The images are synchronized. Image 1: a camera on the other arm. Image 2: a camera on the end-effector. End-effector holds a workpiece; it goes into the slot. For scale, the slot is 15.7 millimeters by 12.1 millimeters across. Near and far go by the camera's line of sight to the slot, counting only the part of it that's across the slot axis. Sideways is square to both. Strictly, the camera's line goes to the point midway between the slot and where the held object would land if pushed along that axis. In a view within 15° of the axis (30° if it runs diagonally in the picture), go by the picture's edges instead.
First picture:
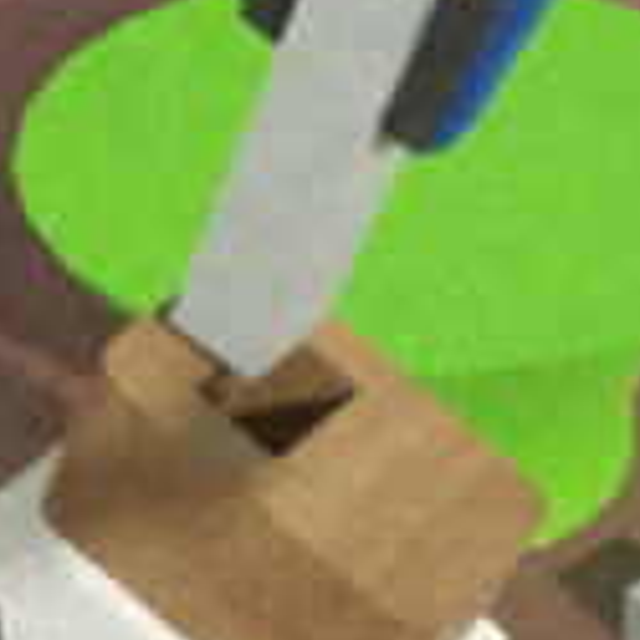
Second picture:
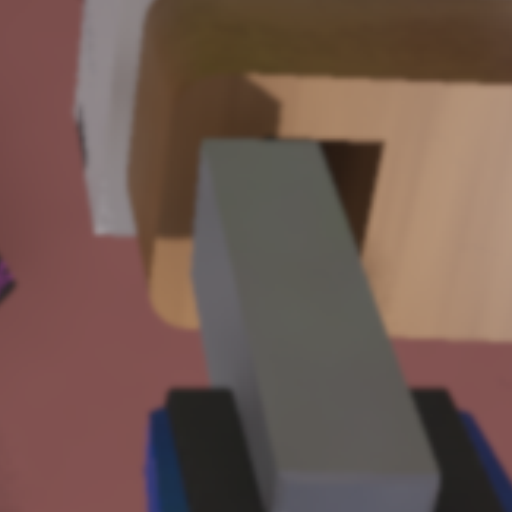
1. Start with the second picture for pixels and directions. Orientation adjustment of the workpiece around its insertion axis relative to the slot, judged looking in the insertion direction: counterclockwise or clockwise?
clockwise

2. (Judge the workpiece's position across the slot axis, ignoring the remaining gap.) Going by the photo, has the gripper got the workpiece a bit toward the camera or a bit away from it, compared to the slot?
A bit toward the camera, 4.8 mm.

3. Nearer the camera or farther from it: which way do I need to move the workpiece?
Farther from it.

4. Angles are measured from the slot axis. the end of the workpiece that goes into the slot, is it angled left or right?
right

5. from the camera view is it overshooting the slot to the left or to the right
to the left
